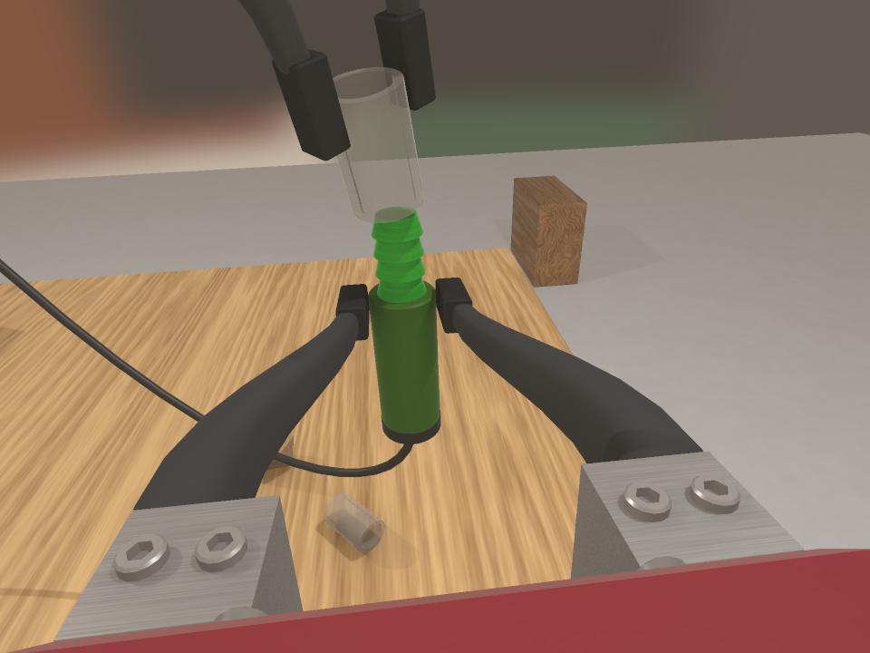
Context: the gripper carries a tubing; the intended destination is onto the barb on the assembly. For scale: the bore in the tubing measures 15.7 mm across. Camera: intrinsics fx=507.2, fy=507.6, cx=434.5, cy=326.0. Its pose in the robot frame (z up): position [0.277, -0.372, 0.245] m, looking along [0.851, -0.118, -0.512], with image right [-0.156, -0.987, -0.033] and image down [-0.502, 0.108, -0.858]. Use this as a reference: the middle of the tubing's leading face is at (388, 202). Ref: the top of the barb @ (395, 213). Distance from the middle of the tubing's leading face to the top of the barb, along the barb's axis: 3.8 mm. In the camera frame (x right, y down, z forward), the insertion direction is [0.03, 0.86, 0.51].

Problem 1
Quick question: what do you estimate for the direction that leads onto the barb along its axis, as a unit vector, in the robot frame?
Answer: [0.00, 0.00, -1.00]
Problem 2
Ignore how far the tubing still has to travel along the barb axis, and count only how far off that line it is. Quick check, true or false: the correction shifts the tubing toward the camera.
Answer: False
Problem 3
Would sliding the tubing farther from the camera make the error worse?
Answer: No
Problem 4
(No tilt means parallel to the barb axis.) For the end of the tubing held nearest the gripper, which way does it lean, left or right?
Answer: left
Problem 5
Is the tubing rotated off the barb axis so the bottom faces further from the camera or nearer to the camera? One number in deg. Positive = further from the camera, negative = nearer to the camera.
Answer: 15
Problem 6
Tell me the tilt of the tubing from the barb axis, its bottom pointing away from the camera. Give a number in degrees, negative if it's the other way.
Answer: 15
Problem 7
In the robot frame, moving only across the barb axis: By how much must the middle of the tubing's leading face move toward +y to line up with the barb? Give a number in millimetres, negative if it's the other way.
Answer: -2
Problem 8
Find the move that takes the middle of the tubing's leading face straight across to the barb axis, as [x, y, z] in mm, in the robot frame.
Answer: [1.5, -2.0, 0.0]
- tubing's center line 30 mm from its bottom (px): (363, 93)
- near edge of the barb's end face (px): (396, 219)
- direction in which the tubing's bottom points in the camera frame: [0.13, 0.68, 0.72]
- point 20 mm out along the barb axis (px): (390, 139)
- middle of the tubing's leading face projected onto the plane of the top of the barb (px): (389, 215)
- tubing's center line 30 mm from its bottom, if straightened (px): (378, 83)
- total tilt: 16 degrees
